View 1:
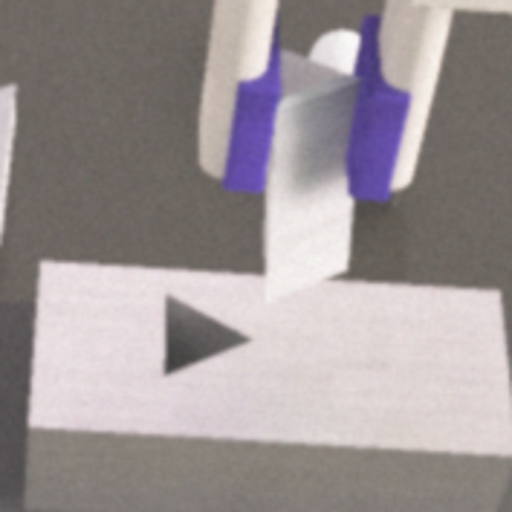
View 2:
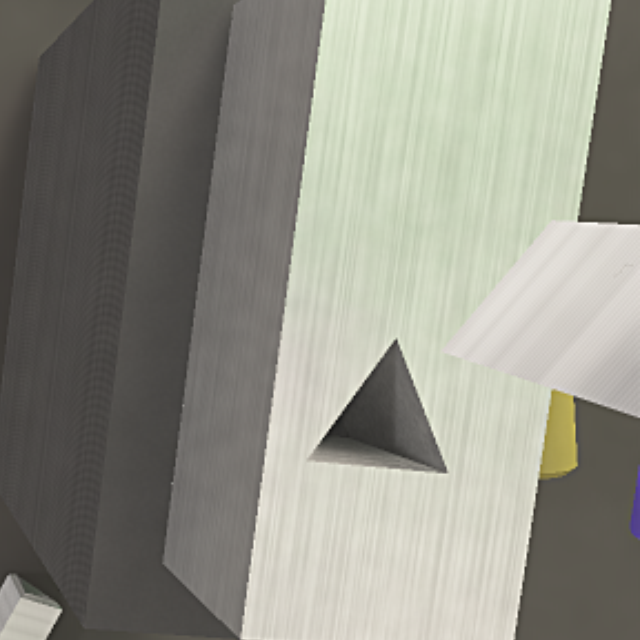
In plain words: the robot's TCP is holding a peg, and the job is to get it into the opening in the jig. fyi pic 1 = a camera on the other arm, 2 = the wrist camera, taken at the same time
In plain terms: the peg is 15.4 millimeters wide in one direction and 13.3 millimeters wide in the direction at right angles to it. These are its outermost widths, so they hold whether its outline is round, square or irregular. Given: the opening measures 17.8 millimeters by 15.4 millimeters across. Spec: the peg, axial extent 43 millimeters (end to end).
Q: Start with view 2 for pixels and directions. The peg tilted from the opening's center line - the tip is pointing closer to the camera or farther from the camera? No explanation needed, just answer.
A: Farther
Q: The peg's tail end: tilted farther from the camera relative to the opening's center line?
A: No
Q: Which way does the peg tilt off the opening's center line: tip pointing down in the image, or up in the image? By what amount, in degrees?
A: 5.6 deg up
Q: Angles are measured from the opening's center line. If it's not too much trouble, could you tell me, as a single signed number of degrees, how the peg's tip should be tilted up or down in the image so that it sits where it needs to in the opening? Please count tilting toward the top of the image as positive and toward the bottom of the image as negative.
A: -5.6°
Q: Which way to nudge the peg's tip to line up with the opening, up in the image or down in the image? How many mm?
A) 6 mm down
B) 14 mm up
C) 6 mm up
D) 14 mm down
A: D
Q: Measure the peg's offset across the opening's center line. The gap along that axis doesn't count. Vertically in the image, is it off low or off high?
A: High
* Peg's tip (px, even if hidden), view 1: (292, 273)
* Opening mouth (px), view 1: (194, 336)
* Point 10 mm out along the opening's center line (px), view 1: (200, 301)
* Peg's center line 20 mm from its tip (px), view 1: (297, 185)
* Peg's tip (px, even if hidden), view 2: (524, 313)
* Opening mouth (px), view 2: (384, 424)
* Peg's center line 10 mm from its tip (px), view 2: (599, 329)
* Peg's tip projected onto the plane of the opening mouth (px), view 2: (401, 302)
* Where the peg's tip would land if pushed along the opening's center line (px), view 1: (278, 341)
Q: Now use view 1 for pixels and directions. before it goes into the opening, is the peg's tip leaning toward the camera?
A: yes
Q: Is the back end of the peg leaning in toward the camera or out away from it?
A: away
